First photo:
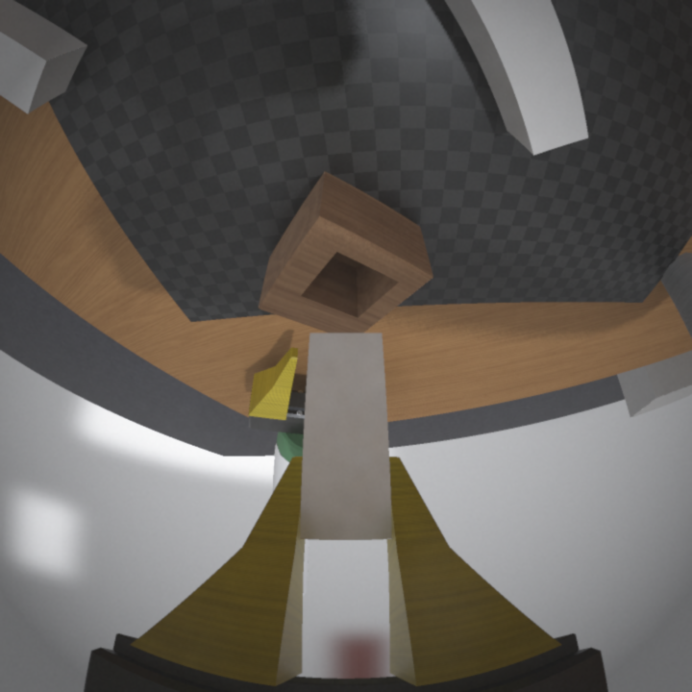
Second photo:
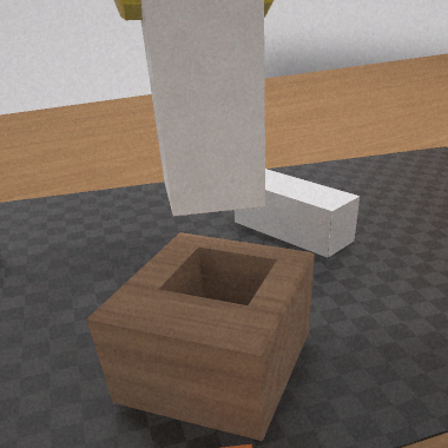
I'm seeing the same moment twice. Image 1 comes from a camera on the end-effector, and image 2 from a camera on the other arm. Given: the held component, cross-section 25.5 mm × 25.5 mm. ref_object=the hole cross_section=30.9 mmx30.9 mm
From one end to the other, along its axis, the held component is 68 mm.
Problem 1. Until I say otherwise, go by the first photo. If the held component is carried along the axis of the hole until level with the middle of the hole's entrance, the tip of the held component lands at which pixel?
[345, 294]
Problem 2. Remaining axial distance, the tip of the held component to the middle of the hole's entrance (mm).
28.8 mm
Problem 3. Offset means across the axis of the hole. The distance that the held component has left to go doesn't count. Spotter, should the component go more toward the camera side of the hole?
Yes
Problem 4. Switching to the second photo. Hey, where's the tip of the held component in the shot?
[212, 194]
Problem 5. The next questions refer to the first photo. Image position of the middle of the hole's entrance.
[348, 288]
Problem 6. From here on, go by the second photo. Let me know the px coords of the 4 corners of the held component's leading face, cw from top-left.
[164, 183], [245, 176], [265, 206], [173, 216]
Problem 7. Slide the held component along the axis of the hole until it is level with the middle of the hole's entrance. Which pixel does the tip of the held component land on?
[219, 279]
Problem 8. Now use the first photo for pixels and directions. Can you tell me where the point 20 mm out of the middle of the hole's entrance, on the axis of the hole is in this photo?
[348, 326]
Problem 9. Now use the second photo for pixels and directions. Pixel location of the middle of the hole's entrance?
[220, 273]
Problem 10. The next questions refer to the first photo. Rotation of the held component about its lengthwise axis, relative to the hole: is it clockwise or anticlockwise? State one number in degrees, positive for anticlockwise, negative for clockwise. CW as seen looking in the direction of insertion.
+33
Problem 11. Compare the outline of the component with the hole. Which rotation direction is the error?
Counterclockwise
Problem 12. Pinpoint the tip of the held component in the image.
[345, 350]
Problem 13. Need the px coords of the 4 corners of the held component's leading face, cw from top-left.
[309, 332], [381, 332], [375, 366], [315, 366]
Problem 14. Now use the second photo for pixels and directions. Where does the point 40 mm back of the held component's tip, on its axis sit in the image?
[198, 28]
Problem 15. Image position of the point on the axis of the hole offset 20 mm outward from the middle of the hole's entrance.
[216, 217]
